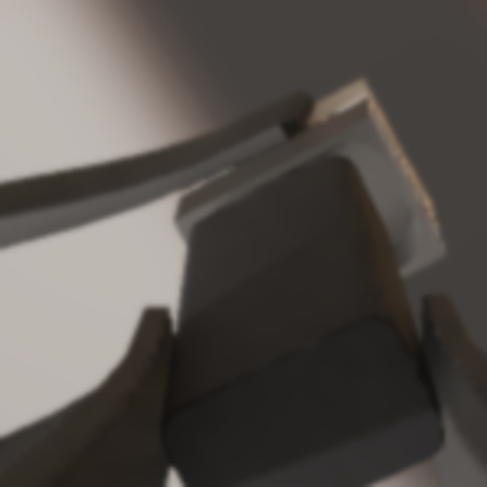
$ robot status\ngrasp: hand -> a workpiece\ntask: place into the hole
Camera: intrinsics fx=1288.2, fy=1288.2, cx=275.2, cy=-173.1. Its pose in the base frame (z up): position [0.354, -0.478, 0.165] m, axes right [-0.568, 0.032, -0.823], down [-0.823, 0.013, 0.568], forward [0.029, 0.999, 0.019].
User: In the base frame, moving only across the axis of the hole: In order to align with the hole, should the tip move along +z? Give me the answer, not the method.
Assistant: Yes
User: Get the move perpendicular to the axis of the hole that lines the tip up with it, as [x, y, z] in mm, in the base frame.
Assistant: [-6.5, 0.4, 1.0]
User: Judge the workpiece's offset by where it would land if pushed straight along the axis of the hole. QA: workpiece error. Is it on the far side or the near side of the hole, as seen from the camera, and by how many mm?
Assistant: Near side, 5.9 mm
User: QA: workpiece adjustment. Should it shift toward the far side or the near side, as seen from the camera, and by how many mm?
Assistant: Far side, 5.9 mm
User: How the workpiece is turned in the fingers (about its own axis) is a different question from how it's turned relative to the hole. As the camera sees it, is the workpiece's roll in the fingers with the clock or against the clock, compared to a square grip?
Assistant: against the clock
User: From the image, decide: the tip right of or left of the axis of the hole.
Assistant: Left
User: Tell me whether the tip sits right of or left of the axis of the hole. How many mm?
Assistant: 2.9 mm left
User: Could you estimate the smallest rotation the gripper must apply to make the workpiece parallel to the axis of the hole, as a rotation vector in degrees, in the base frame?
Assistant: [-2, 0, 1]
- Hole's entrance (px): (309,238)
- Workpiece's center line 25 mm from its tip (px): (294,315)
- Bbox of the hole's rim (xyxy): [199, 142, 419, 333]
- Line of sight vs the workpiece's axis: 20 deg
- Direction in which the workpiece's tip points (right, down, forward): [-0.02, -0.04, 1.00]
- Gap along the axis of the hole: 15.5 mm
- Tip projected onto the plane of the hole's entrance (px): (289,198)
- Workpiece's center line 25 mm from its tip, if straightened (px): (286,317)
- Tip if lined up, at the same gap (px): (310,281)
